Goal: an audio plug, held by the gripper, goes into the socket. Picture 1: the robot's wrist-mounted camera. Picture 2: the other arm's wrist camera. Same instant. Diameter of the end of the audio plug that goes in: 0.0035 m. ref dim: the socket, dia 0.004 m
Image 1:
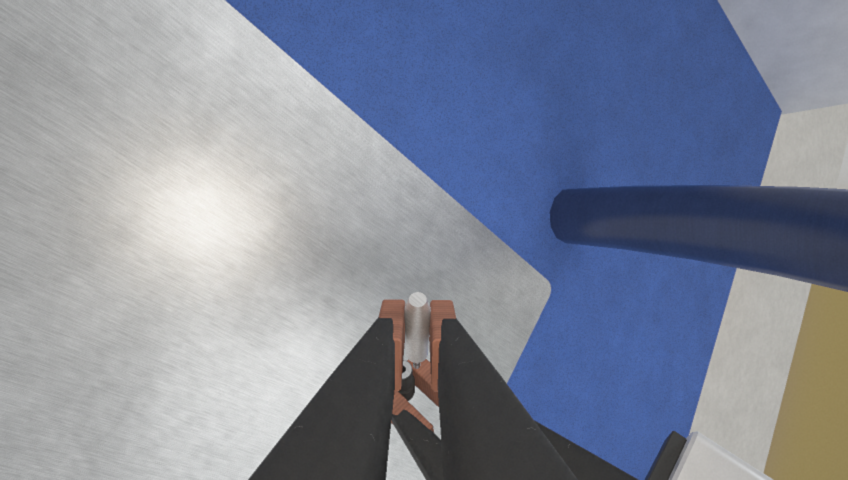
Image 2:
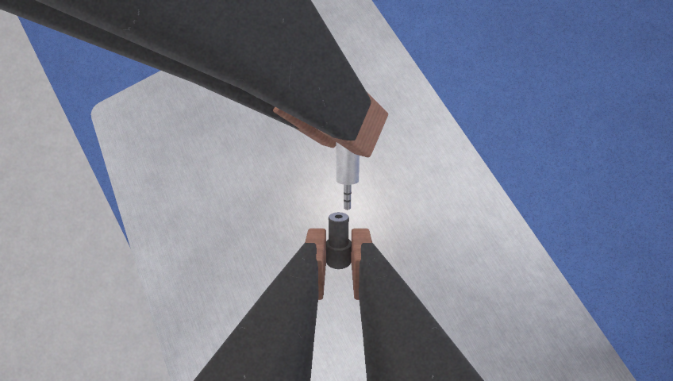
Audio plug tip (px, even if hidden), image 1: (416, 365)
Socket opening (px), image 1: (402, 369)
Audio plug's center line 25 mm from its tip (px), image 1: (417, 340)
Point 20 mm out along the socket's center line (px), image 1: (401, 350)
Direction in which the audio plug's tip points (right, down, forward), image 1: [-0.03, 0.68, 0.74]
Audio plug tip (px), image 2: (347, 208)
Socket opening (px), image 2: (338, 216)
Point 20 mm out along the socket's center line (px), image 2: (338, 178)
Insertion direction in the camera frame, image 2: [0.00, 0.92, 0.40]
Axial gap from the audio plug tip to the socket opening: 7.3 mm
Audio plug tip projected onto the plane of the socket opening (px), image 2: (347, 222)
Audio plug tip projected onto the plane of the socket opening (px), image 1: (416, 372)
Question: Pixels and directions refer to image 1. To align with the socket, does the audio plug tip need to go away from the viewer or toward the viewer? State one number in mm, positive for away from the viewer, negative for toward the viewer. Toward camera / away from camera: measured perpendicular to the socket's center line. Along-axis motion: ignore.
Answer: 1.8
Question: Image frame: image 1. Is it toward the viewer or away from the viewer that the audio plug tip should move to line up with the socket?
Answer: Away
